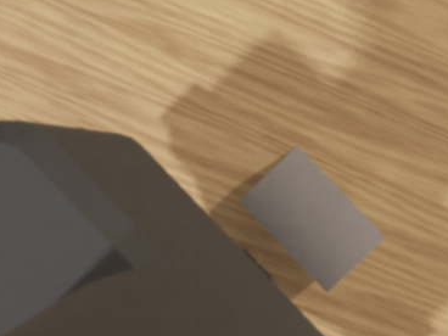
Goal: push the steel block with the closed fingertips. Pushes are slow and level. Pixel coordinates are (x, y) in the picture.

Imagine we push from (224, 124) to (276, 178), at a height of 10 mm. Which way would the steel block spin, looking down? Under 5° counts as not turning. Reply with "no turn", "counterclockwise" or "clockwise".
no turn
